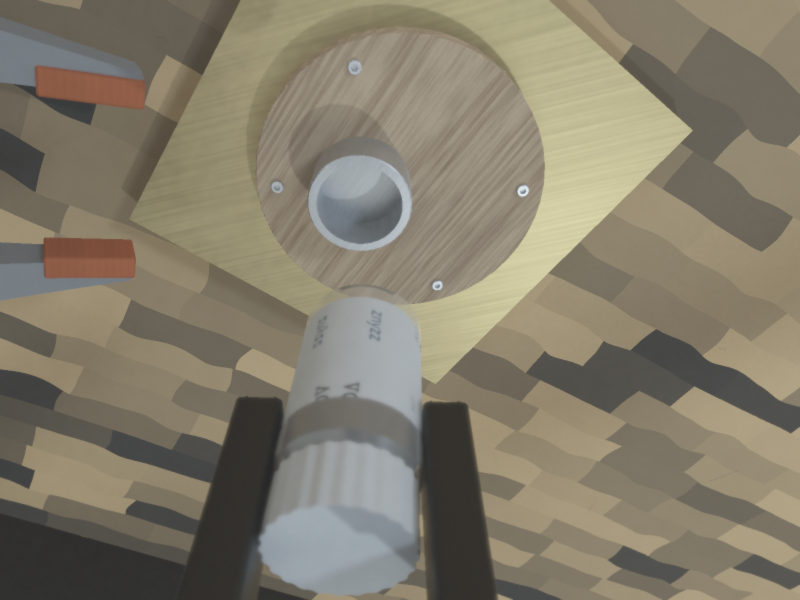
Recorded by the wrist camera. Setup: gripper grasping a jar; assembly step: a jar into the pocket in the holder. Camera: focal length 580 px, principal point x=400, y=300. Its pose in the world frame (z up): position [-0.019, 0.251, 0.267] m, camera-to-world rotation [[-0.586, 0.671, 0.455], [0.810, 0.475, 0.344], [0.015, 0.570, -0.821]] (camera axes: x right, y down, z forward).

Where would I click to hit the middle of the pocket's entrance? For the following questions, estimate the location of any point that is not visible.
x=359, y=206
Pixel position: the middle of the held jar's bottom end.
x=364, y=325
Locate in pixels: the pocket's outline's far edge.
x=357, y=243
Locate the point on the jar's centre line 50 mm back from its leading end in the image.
x=344, y=505
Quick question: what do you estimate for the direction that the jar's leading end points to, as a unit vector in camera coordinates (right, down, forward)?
[0.02, -0.58, 0.82]
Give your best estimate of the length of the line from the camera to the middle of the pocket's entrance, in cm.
19.7 cm
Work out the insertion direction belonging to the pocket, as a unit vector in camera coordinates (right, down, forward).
[-0.02, -0.57, 0.82]
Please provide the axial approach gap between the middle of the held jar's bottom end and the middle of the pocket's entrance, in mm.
66.3 mm
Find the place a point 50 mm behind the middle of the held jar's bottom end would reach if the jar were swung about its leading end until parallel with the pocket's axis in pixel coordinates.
x=353, y=504
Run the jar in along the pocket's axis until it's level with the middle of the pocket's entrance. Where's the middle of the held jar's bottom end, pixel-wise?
x=371, y=205
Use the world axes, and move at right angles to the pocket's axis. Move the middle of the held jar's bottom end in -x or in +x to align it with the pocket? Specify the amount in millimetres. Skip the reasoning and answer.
+x, 2.4 mm
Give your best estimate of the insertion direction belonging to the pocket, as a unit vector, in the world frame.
[0.00, 0.00, -1.00]
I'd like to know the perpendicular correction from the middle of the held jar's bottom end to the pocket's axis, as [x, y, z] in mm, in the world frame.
[2.4, -3.1, 0.0]
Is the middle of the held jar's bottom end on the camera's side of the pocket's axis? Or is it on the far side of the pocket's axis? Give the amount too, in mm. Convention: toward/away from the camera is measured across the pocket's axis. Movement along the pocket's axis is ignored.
Camera's side, 0.5 mm
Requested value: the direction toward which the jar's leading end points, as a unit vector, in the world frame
[-0.03, 0.02, -1.00]
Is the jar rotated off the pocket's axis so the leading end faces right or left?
Right
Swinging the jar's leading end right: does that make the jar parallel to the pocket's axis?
No
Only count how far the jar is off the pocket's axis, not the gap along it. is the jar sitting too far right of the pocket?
yes
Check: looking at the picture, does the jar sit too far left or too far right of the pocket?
Too far right
